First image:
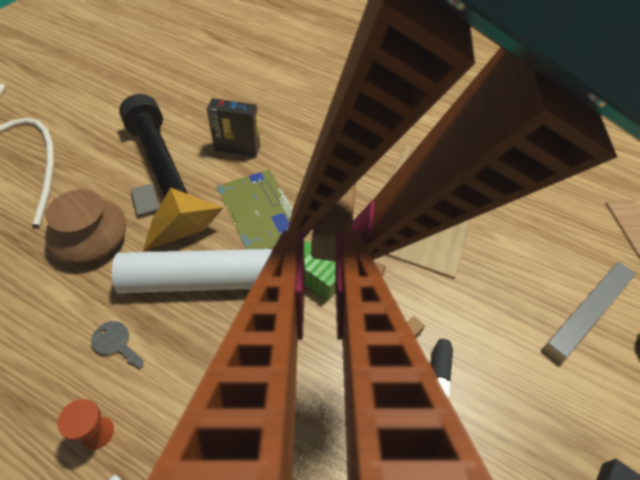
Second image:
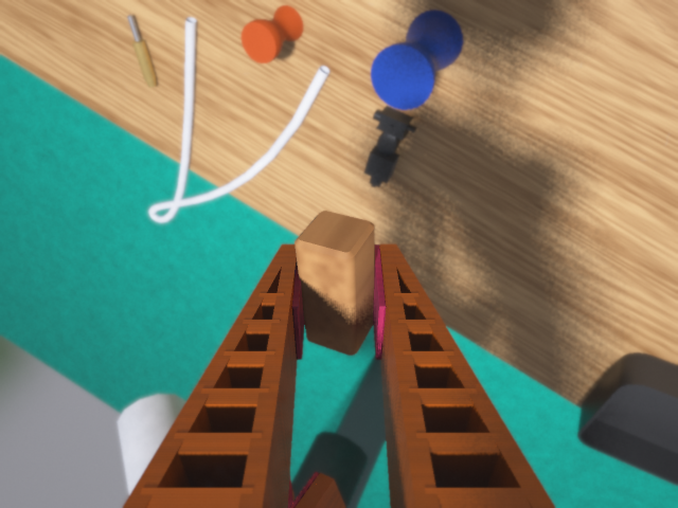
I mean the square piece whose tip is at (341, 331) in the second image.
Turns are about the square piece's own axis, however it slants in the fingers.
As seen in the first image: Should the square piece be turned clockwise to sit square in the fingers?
yes
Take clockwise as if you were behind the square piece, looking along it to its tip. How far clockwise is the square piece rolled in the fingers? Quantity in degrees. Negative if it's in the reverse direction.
26
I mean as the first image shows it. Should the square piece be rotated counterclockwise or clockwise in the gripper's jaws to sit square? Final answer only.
clockwise
